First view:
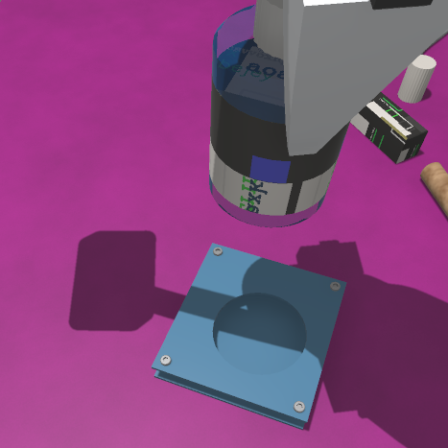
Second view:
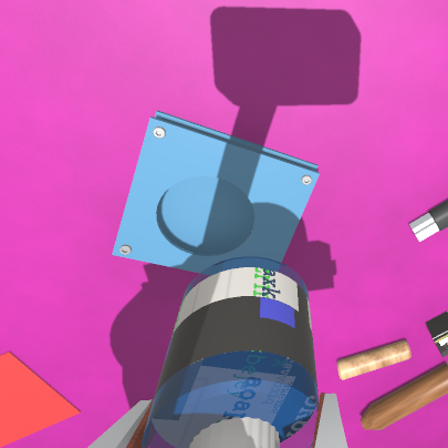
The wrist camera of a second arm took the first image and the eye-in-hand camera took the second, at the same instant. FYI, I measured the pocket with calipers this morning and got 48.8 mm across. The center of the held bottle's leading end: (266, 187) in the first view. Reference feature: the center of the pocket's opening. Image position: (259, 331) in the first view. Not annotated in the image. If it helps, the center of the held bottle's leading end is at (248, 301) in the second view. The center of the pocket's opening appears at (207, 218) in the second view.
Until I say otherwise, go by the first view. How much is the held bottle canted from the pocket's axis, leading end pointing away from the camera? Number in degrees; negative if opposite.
-0.4
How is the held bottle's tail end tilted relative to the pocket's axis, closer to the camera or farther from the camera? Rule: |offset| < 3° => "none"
none
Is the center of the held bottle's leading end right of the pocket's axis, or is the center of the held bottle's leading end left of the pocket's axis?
left
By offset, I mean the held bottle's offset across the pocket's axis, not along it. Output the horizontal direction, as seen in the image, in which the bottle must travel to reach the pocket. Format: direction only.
right
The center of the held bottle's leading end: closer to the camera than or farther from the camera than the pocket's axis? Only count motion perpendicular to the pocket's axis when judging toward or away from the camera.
farther
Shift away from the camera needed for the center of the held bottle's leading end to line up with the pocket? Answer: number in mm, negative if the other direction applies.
-25
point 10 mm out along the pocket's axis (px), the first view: (261, 321)
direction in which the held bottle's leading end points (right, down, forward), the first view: [-0.04, 0.49, 0.87]
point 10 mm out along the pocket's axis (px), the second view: (204, 227)
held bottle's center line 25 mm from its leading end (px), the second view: (243, 353)
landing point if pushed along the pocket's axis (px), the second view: (257, 212)
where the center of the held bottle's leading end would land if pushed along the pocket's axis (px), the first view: (253, 290)
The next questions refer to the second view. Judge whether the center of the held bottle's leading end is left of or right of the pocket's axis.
right
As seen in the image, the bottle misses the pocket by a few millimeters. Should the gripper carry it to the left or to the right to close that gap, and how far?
To the left, 25 mm
